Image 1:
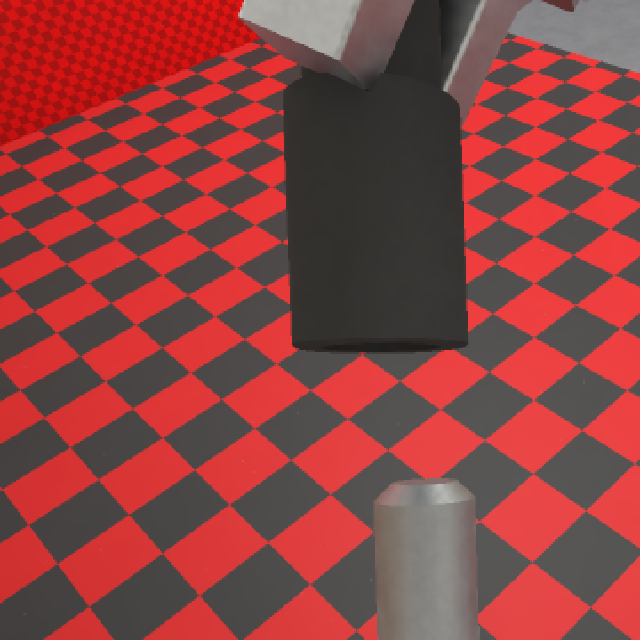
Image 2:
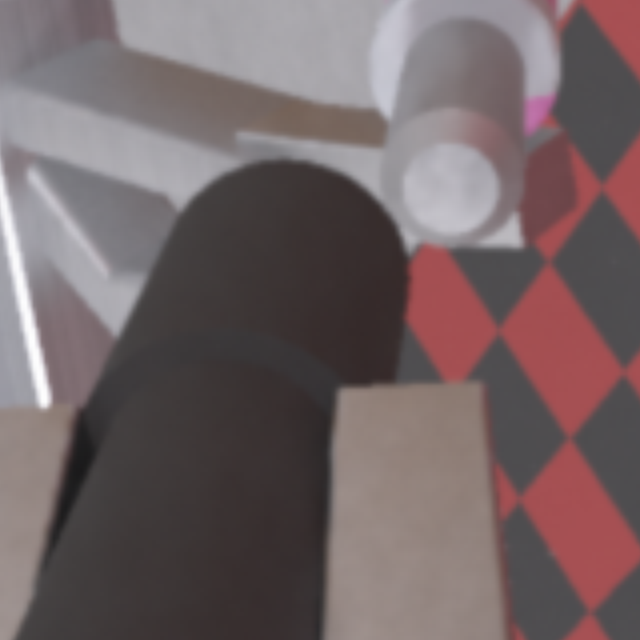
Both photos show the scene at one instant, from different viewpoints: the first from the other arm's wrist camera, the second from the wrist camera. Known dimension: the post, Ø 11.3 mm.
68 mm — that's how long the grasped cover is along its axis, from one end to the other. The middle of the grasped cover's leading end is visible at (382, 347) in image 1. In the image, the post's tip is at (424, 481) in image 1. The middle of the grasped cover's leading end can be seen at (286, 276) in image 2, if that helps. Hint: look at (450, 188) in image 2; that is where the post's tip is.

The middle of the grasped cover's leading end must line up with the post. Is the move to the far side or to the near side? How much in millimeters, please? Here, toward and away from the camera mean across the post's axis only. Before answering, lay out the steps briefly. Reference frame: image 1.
Image 1: leading end at (382, 347), post at (424, 481)
Image 2: leading end at (286, 276), post at (450, 188)
Let g be the gap along the axis, d the offset away from image 1's camera, and s the offset to the right in image 1
s ≈ -4.0 mm
In image 1 it looks 13.6 mm out along the axis: 1.0 g + 0.09 d = 13.6
In image 2 it looks -10.3 mm across the axis (right is positive): 0.87 d + 0.49 s = -10.3
Solving: g = 14.5 mm, d = -9.6 mm
=> 9.6 mm to the far side

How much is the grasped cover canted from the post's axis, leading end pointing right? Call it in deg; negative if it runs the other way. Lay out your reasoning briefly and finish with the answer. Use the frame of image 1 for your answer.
Leading end at (382, 347)
20 mm back along its center line: (375, 147)
If it were straight, that would be at (377, 147)
The difference has a component of 1.5 px left
At about 10.47 px/mm, that's 1.5 / 10.47 = 0.1 mm
Its back end leans asin(0.1 / 20) = 0° that way
=> 0

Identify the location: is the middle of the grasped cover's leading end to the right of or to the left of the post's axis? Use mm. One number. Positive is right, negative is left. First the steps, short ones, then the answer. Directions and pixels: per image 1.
Leading end at (382, 347), post at (424, 481)
Gap along the axis ≈ 14.6 mm
Pushed straight on, it lands at (386, 492)
Its miss has a component of 38.5 px left
Scale that way ≈ 9.65 px/mm
Offset = 38.5 / 9.65 = 4.0 mm
=> -4.0
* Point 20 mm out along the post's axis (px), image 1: (420, 306)
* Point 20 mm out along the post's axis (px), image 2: (435, 313)
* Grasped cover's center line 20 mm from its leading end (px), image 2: (236, 434)
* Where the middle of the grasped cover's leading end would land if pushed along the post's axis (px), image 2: (313, 189)

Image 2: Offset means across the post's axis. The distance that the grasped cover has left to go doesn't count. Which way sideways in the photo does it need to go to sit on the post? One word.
right
